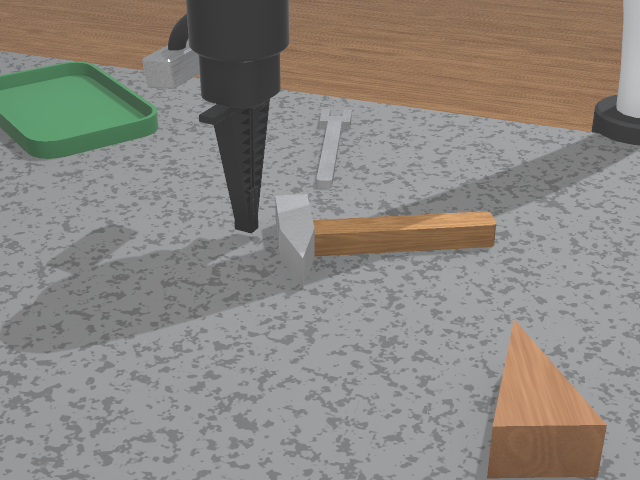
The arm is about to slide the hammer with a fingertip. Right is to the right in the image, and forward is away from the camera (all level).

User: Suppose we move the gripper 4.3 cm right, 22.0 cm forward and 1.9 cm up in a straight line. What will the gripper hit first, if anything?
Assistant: Nothing
